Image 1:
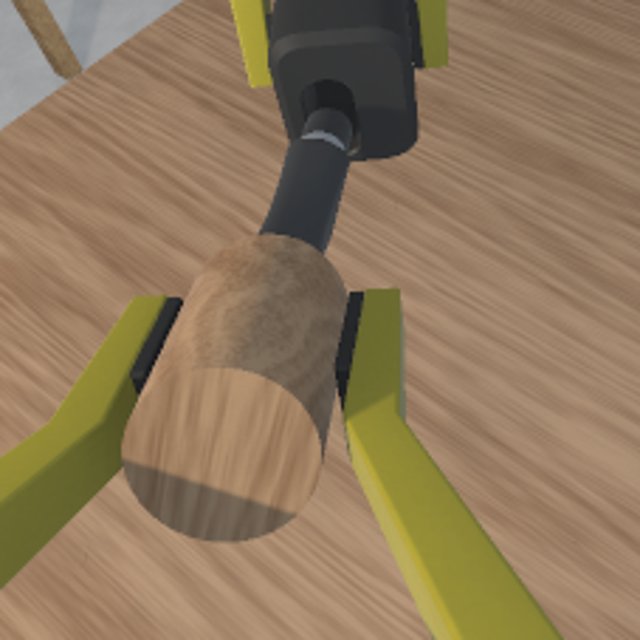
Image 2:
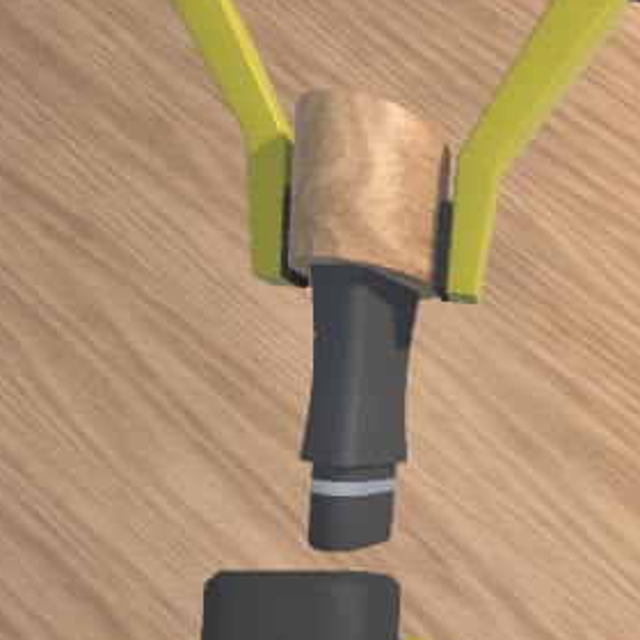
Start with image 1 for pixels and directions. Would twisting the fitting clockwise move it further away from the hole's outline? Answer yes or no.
Yes

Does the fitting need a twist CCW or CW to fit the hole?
It needs an 18° twist CCW.

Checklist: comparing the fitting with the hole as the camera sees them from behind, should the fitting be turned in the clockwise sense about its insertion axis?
No

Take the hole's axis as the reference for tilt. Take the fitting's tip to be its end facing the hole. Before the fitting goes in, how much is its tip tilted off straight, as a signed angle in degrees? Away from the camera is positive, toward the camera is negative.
+14°

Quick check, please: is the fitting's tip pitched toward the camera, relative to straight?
No

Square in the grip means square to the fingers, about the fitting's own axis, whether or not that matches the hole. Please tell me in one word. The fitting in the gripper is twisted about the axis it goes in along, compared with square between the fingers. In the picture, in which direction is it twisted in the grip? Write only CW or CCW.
CW

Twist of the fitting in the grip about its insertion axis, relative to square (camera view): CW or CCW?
CW

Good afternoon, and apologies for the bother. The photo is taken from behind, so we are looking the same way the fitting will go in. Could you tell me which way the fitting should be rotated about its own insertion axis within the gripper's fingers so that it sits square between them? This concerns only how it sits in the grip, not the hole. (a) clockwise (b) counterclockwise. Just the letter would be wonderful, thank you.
b

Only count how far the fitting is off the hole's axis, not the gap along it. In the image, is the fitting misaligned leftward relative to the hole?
Yes

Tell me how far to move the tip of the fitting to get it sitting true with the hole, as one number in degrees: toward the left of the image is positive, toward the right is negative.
8°

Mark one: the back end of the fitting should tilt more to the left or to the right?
right

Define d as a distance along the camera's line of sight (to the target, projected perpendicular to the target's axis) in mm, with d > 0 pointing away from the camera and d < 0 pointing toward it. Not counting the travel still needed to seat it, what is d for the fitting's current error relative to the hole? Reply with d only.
2.5

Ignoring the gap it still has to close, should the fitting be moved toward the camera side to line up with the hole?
Yes

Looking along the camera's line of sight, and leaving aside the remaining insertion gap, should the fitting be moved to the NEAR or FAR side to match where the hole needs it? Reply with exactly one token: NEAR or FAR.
NEAR
